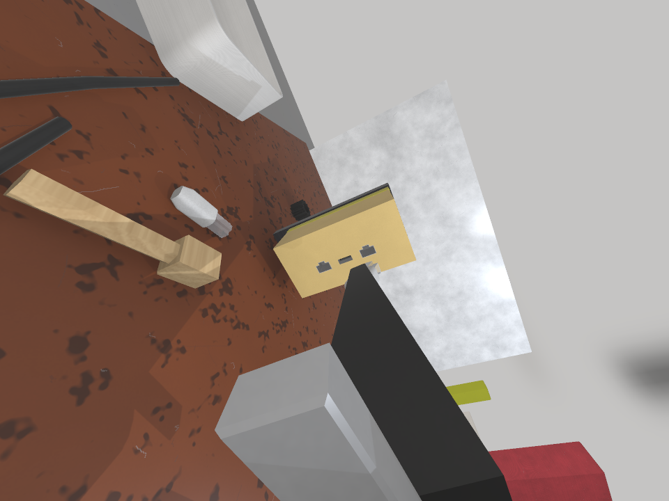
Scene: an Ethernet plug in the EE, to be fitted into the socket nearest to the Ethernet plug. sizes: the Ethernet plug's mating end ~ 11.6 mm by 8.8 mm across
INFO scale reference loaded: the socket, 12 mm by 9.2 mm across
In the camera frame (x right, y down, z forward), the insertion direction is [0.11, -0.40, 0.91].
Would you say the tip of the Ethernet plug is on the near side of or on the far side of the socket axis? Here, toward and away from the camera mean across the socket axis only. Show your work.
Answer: Tip at (371, 269), socket at (367, 251)
Gap along the axis ≈ 35.5 mm
Pushed straight in, it lands at (370, 248)
Its miss has a component of 2.8 px to the near side
Scale that way ≈ 1.11 px/mm
Offset = 2.8 / 1.11 = 2.5 mm
Answer: near side
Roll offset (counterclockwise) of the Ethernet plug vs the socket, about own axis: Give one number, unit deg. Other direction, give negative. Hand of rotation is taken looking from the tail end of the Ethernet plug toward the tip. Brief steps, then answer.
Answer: Across its tip, its midline runs from (369, 263) to (373, 275)
Matched to the socket, that would run from (369, 263) to (373, 275)
So it's rolled about 0°
Answer: 0
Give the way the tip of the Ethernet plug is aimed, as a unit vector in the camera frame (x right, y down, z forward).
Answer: [0.34, -0.23, 0.91]
